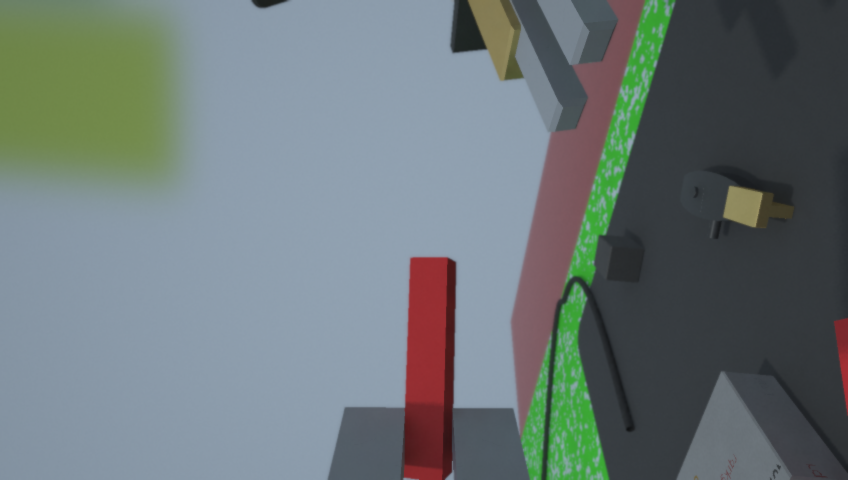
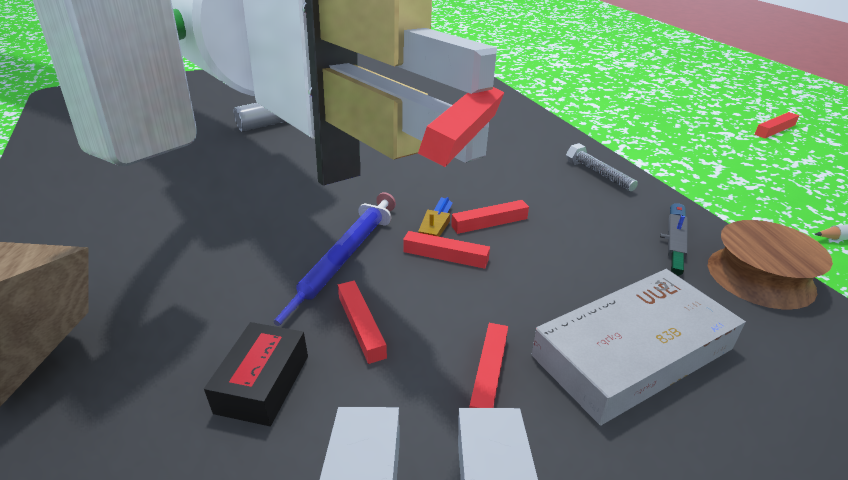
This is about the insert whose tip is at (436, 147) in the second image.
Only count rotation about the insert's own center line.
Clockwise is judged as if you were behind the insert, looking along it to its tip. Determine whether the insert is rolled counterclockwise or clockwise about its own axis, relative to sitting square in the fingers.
counterclockwise
